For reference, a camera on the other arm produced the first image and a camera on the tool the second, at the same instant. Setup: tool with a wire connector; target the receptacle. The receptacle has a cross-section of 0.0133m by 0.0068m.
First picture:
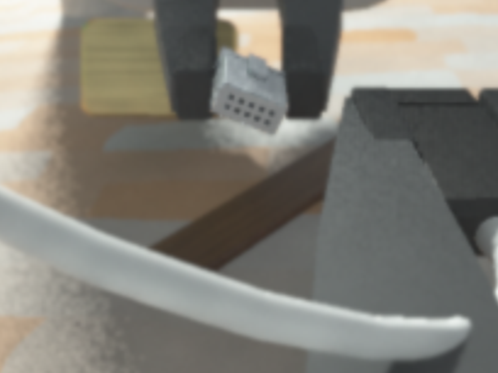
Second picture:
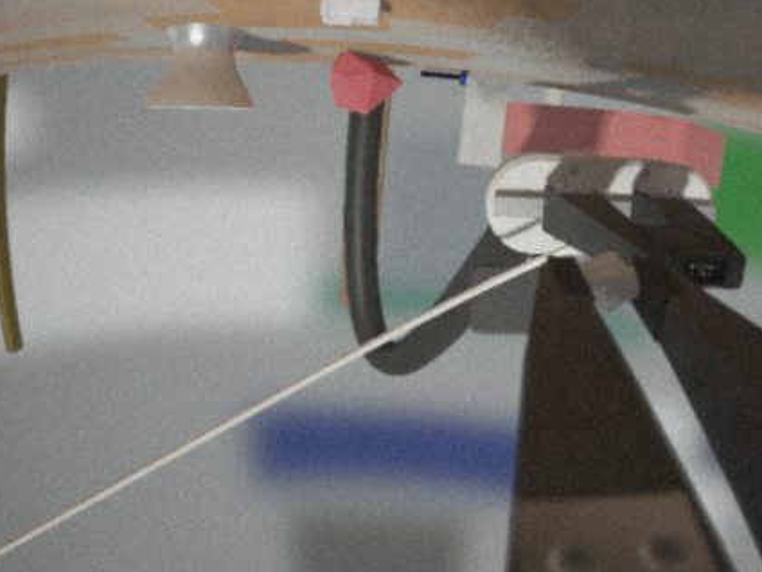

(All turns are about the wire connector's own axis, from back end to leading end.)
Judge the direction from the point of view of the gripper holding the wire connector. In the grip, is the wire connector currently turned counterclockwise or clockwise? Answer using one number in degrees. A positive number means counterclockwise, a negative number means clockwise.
23

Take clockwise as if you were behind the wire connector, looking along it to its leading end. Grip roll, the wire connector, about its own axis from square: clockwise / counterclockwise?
Counterclockwise

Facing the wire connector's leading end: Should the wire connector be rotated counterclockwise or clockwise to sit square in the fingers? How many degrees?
Counterclockwise, 23 degrees
